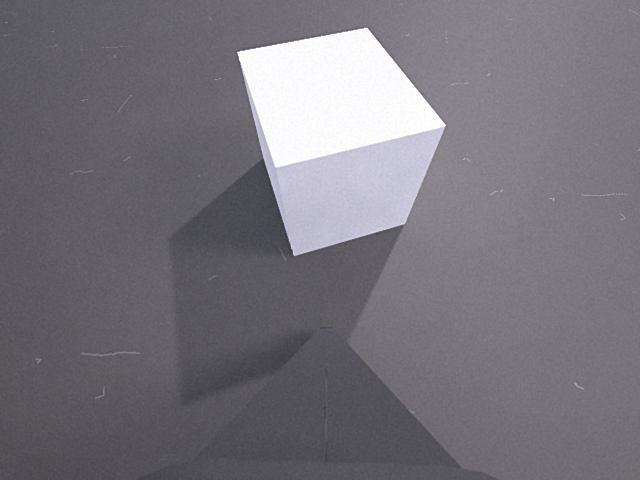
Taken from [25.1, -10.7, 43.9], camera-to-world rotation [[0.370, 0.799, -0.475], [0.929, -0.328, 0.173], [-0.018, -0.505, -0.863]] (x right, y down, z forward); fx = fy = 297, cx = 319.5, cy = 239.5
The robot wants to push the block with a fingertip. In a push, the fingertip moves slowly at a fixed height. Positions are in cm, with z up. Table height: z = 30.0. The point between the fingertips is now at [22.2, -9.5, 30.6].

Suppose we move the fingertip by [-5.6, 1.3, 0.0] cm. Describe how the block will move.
It slides, and turns clockwise by about 5° (seen from above).

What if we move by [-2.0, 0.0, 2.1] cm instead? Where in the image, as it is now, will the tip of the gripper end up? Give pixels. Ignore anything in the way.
[308, 273]
